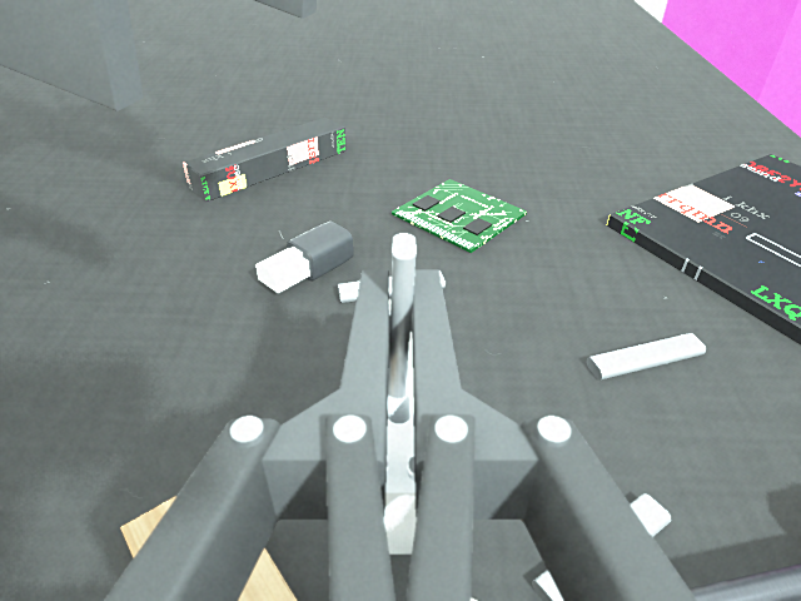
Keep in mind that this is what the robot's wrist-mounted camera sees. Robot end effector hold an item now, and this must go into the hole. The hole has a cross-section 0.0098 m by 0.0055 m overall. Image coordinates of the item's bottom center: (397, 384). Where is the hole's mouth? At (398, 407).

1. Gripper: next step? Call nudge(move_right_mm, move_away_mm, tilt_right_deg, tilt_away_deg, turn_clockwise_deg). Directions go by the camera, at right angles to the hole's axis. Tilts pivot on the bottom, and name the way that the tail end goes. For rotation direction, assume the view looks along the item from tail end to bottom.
nudge(0.5, -0.3, -1, 0, 0)
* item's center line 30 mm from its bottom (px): (402, 280)
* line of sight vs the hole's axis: 40°
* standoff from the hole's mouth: 7.6 mm
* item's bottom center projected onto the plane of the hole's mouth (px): (397, 406)
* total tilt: 1°
